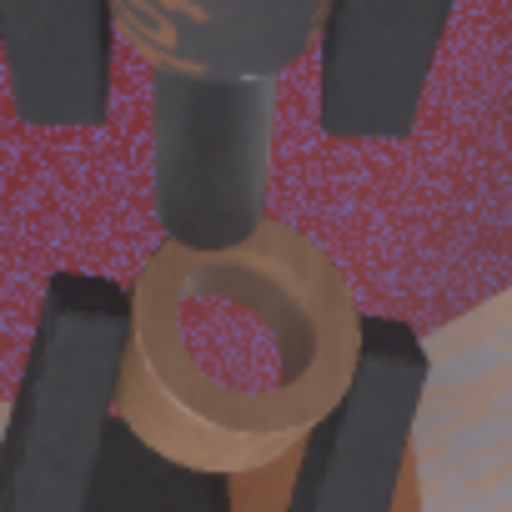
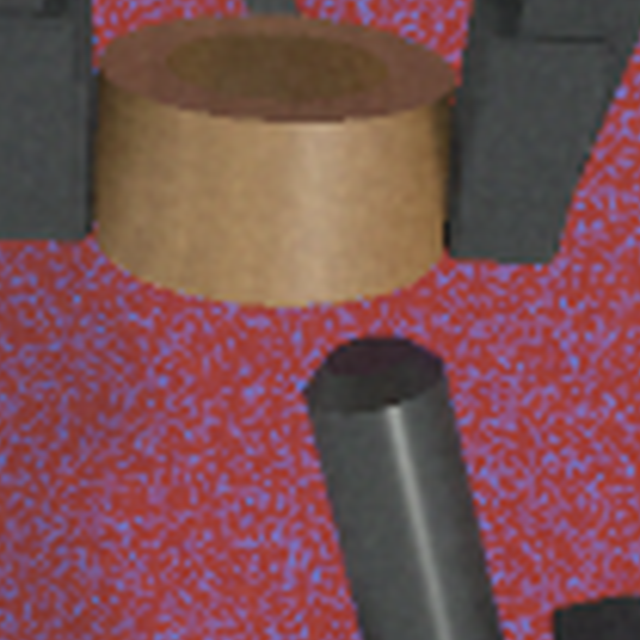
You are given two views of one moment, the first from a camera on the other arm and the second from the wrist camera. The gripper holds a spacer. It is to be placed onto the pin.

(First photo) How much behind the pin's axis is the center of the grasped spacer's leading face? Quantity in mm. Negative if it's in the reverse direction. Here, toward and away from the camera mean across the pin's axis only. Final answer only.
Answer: -5
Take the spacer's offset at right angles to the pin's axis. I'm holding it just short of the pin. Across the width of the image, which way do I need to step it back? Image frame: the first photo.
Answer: To the left.
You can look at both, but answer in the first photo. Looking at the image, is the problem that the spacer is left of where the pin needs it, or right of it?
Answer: It's right of it.
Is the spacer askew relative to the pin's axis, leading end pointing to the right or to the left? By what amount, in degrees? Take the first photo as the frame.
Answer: right, 15.1 degrees
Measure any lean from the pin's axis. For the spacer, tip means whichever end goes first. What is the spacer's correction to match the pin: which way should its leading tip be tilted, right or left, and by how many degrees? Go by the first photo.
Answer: Left, 15.1 degrees
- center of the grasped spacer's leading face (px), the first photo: [249, 321]
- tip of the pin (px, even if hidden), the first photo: [209, 208]
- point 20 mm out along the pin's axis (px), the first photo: [204, 304]
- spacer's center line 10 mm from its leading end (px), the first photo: [215, 360]
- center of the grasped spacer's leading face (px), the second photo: [268, 239]
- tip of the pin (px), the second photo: [368, 354]
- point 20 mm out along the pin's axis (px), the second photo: [297, 42]
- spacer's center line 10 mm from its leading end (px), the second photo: [276, 71]
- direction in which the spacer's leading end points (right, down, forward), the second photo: [-0.05, 0.95, 0.31]
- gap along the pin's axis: 11 mm
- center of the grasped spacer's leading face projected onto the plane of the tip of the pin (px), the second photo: [307, 404]
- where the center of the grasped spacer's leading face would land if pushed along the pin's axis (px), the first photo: [254, 271]
